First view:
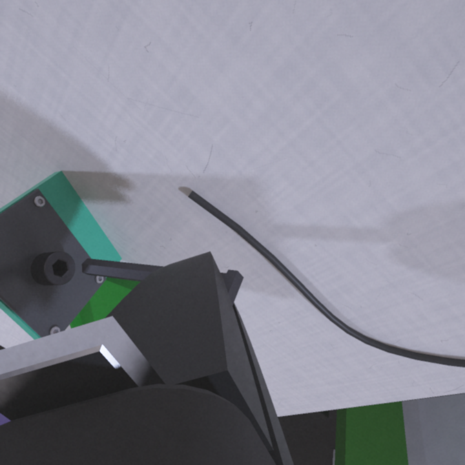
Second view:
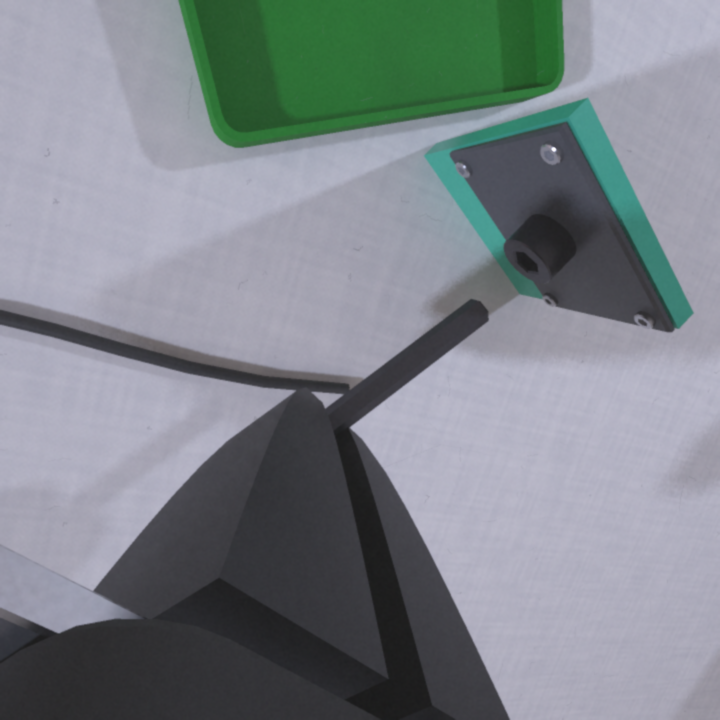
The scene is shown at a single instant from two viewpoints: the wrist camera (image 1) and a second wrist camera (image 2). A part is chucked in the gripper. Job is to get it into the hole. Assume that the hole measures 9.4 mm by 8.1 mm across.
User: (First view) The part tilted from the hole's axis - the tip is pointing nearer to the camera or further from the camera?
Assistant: nearer
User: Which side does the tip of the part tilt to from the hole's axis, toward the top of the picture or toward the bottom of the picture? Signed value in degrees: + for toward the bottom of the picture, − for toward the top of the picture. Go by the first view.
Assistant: -8
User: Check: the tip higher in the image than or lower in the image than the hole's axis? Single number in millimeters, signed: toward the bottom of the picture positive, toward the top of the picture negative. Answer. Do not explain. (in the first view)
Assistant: 0
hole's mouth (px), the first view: (60, 268)
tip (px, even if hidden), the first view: (87, 266)
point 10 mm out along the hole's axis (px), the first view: (73, 267)
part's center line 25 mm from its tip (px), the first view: (127, 271)
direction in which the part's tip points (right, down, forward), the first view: [-0.94, -0.06, 0.34]
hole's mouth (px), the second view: (525, 262)
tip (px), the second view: (481, 308)
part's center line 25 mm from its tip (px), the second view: (416, 357)
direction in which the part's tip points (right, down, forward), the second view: [0.79, -0.59, 0.14]
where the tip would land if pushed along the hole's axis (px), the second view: (525, 262)
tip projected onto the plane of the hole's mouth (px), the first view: (61, 267)
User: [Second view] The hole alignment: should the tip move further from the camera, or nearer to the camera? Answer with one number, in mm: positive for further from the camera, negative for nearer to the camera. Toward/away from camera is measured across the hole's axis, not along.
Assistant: 0
